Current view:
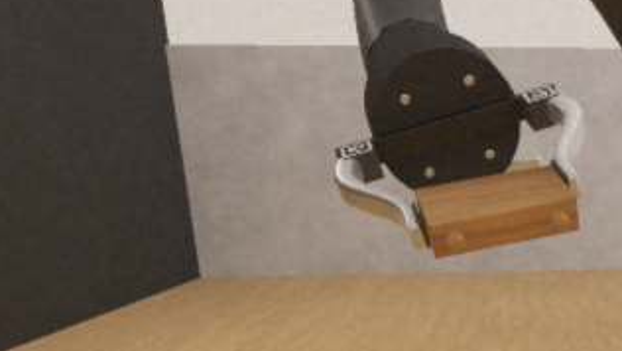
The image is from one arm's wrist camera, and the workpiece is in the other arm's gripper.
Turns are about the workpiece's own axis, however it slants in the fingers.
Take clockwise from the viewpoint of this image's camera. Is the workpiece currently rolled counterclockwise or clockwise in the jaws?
Clockwise
